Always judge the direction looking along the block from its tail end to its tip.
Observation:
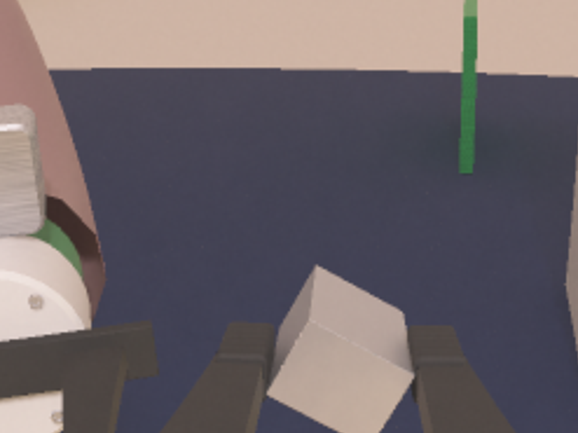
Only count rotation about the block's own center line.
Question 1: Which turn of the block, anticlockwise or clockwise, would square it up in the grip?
Anticlockwise
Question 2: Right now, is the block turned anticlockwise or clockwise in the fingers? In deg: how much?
Clockwise, 28.6 degrees
